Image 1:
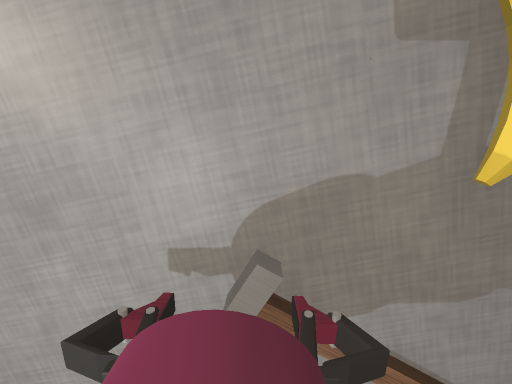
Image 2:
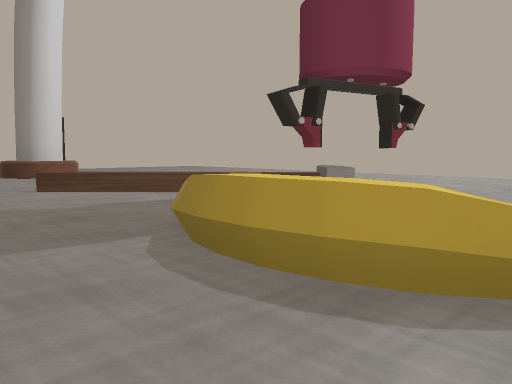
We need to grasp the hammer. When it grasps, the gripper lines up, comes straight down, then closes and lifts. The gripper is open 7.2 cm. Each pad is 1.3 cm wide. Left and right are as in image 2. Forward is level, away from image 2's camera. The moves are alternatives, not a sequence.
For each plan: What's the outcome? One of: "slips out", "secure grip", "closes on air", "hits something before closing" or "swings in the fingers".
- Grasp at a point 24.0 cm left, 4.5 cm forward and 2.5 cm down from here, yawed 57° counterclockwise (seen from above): hits something before closing
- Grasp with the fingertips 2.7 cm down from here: secure grip
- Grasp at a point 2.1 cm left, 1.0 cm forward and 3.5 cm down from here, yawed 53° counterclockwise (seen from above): hits something before closing
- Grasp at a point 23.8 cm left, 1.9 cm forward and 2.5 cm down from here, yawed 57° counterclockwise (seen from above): swings in the fingers
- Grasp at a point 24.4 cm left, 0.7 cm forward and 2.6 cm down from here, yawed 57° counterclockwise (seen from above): swings in the fingers
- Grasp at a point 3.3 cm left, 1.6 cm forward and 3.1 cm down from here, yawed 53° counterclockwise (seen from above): secure grip
